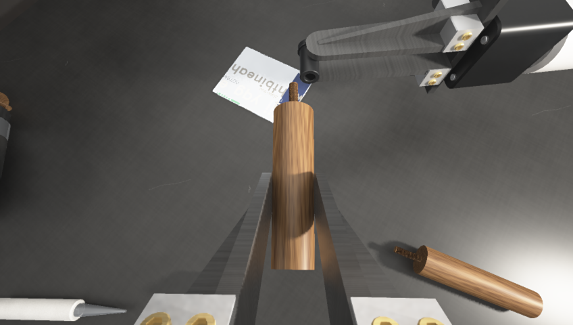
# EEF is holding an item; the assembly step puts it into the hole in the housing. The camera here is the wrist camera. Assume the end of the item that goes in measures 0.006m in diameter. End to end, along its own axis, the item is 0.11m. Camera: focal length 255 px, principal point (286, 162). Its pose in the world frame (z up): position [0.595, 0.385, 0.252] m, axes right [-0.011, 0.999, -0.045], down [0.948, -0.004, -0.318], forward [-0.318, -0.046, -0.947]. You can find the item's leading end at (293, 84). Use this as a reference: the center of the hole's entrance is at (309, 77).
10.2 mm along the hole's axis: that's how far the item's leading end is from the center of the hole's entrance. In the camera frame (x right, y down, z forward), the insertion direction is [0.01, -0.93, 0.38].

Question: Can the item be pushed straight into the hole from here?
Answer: No. Move the item 0.011 m right and 0.006 m away from the camera. Then guide it straight in.
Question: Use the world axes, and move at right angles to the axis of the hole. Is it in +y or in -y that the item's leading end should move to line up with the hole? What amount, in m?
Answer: +y, 0.011 m
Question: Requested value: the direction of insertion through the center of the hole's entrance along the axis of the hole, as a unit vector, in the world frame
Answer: [-1.00, 0.00, -0.07]
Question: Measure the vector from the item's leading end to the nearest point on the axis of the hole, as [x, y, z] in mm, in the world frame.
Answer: [0.4, 10.9, -5.6]
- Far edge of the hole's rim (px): (309, 81)
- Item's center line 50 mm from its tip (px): (293, 155)
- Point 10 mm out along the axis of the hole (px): (310, 89)
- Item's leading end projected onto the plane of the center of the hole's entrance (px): (293, 72)
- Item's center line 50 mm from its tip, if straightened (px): (293, 155)
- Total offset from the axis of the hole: 0.012 m
